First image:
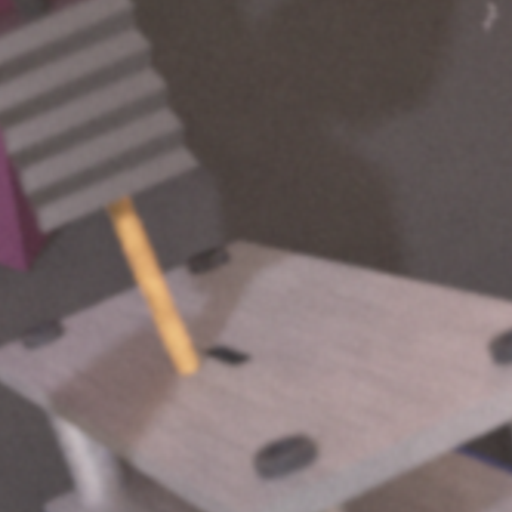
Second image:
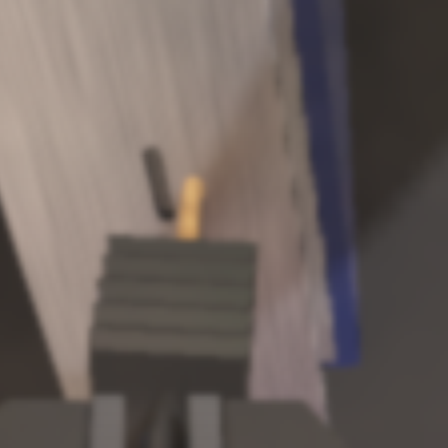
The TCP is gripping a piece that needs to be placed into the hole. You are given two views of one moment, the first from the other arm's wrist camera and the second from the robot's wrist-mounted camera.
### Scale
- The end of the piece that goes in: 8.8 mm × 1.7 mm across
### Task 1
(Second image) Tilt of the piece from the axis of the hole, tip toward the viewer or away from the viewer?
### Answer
Away
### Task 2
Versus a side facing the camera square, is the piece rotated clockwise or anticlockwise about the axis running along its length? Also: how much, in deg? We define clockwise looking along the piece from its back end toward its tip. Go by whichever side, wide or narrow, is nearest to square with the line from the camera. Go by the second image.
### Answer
Anticlockwise, 4 deg
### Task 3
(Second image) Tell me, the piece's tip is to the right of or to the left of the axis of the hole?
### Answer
Right
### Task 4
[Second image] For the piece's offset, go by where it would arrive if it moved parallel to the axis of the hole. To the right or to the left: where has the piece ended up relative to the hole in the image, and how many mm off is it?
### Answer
To the right, 3.7 mm
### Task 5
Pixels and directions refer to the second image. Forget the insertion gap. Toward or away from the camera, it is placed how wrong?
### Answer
Too far away from the camera
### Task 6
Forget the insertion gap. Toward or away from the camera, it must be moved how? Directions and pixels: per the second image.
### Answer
Toward the camera
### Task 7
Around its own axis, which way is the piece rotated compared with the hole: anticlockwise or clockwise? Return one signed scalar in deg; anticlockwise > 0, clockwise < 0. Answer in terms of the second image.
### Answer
-11
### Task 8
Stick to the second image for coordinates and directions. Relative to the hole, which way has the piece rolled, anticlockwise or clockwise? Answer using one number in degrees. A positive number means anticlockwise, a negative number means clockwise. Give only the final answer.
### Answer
-11
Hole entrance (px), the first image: [227, 355]
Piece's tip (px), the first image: [183, 359]
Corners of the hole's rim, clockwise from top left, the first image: [199, 353], [220, 344], [256, 357], [234, 367]
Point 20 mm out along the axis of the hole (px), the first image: [143, 135]
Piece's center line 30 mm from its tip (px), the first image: [47, 36]
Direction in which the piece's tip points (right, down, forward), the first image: [0.38, 0.89, 0.27]
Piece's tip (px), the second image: [192, 213]
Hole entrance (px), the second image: [159, 185]
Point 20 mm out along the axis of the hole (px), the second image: [134, 317]
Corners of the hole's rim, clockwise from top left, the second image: [140, 147], [160, 145], [177, 220], [158, 222]
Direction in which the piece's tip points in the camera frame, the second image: [0.08, -0.71, 0.70]
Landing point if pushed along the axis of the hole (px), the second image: [192, 210]
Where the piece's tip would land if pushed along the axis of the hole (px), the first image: [185, 363]
